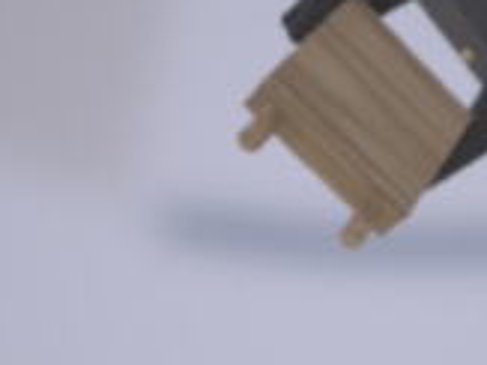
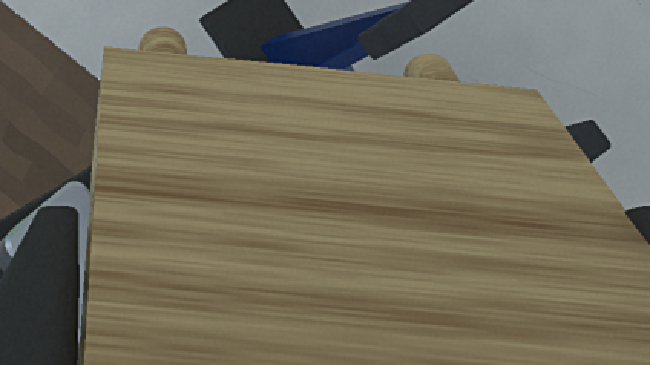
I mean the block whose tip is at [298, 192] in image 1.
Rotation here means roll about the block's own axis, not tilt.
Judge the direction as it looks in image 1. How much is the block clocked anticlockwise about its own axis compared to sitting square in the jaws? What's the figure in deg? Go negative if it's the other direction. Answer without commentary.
5
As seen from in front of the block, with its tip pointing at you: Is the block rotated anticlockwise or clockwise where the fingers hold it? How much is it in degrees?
5° anticlockwise
